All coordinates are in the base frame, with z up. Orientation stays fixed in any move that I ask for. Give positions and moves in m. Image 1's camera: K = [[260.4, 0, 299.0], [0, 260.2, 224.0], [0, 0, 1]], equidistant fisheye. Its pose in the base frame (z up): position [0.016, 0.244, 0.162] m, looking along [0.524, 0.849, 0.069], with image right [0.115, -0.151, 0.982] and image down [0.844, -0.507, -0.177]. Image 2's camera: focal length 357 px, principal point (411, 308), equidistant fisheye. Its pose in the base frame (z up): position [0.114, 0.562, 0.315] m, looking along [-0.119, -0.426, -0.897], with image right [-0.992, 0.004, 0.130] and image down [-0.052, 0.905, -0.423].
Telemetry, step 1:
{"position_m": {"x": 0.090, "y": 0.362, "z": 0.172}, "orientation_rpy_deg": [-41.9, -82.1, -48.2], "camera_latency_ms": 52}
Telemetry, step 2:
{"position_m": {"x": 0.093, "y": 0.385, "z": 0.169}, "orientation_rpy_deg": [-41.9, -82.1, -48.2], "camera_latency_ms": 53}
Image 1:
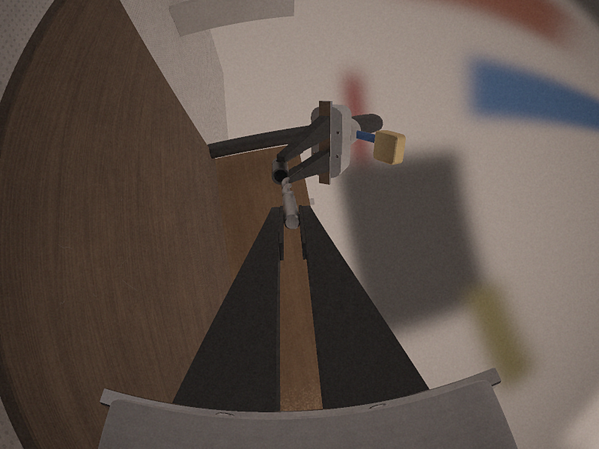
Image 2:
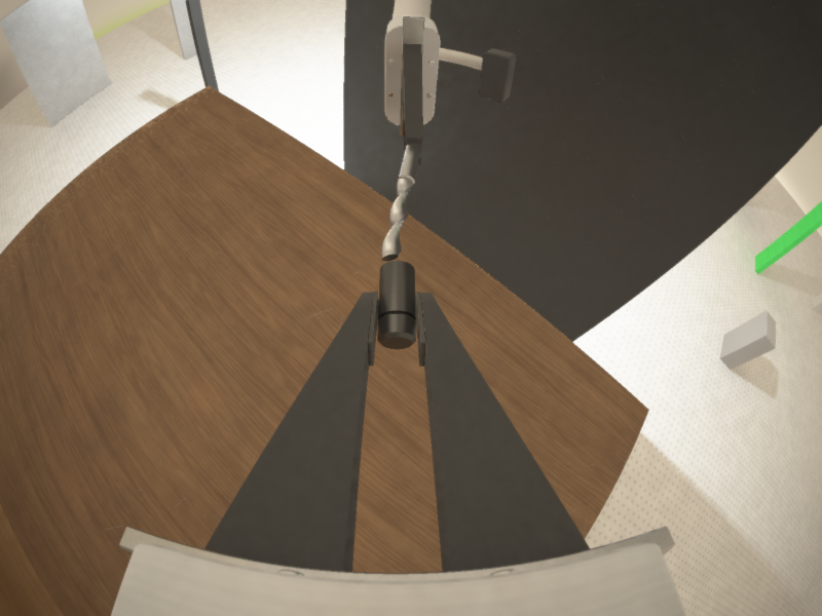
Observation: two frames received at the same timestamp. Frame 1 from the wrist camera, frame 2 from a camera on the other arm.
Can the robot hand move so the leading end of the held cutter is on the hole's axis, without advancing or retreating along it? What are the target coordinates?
{"x": 0.089, "y": 0.385, "z": 0.165}

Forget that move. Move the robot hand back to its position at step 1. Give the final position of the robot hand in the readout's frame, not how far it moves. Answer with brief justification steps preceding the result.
Now at {"x": 0.093, "y": 0.385, "z": 0.169}
Move by {"x": -0.003, "y": -0.023, "z": 0.003}
x: 0.093 - 0.003 = 0.090
y: 0.385 - 0.023 = 0.362
z: 0.169 + 0.003 = 0.172
Answer: {"x": 0.090, "y": 0.362, "z": 0.172}
